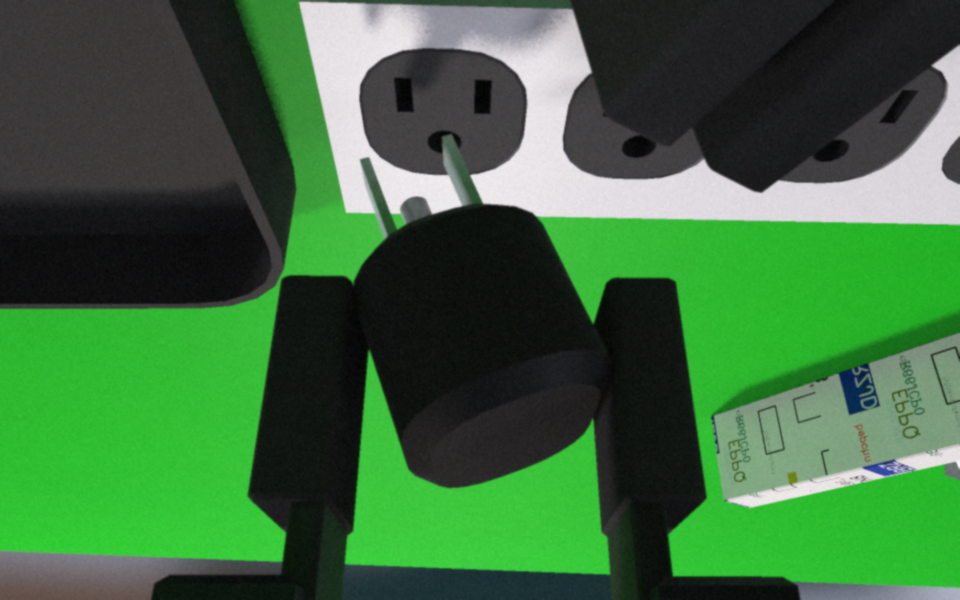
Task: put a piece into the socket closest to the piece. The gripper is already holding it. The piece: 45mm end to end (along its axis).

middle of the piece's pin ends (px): (409, 180)
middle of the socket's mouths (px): (444, 118)
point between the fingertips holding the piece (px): (478, 312)
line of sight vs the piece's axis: 51°
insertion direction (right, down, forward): [0.00, -0.87, 0.49]
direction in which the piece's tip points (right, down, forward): [-0.35, -0.82, 0.46]

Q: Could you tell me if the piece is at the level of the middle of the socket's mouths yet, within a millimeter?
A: no
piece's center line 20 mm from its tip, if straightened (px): (402, 291)

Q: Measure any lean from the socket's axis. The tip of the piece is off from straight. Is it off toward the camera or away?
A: away

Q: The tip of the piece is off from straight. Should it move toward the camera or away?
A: toward

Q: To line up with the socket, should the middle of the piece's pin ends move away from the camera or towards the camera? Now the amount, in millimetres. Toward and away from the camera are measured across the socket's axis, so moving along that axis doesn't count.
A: 0.6 mm away

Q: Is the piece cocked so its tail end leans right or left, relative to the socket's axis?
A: right

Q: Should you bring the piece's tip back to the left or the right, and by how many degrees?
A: The right, 20°

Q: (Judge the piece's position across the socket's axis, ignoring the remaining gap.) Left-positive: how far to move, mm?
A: -5.0 mm

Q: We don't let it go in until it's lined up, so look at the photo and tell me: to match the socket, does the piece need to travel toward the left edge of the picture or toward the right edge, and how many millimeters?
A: Toward the right edge, 5.0 mm
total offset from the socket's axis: 5.0 mm
